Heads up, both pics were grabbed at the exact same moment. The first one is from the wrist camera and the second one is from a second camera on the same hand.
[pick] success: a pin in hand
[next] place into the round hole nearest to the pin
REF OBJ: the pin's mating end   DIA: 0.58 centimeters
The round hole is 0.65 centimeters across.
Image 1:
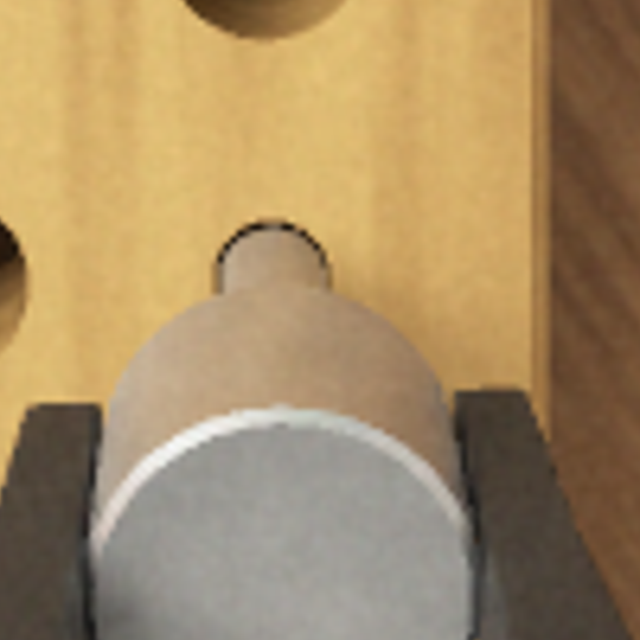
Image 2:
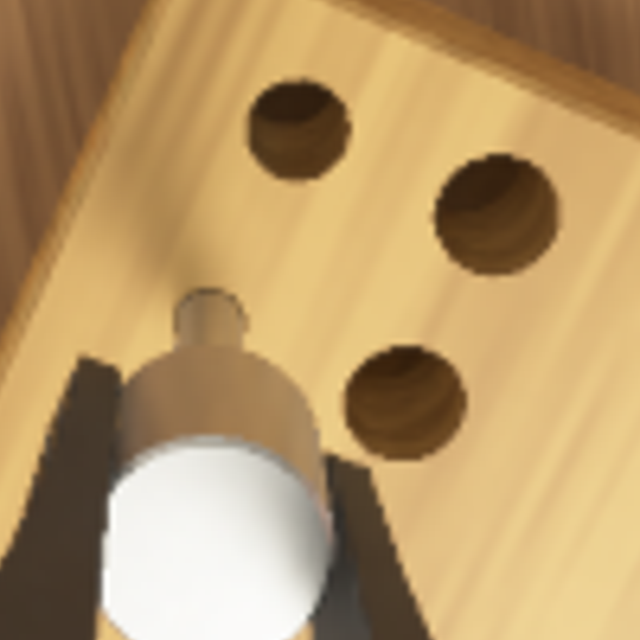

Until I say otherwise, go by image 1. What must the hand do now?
It's lined up and straight, so push it straight in.
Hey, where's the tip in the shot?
(272, 279)
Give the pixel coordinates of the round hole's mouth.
(271, 277)
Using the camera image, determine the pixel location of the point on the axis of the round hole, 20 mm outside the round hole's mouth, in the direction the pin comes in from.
(275, 394)
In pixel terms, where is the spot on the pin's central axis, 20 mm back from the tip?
(276, 397)
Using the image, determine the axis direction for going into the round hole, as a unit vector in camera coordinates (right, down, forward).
[-0.02, -0.19, 0.98]
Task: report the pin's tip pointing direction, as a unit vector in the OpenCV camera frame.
[-0.02, -0.19, 0.98]
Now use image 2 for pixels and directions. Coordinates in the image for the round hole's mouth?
(209, 322)
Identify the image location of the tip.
(209, 322)
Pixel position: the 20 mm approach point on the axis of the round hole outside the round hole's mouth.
(209, 408)
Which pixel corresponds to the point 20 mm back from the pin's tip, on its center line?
(209, 408)
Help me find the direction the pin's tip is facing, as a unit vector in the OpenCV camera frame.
[-0.01, -0.24, 0.97]
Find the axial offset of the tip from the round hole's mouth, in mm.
0.2
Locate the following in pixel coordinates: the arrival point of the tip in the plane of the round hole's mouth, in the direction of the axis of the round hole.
(209, 322)
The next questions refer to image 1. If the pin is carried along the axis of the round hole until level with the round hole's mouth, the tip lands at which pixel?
(272, 278)
